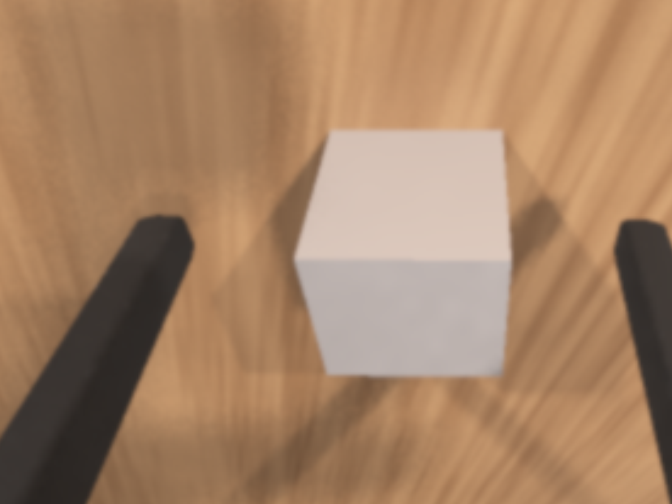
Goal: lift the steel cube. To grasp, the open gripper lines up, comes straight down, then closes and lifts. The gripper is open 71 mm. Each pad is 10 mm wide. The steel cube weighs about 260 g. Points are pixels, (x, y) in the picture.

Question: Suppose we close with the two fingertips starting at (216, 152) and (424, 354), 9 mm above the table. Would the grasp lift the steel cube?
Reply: No.
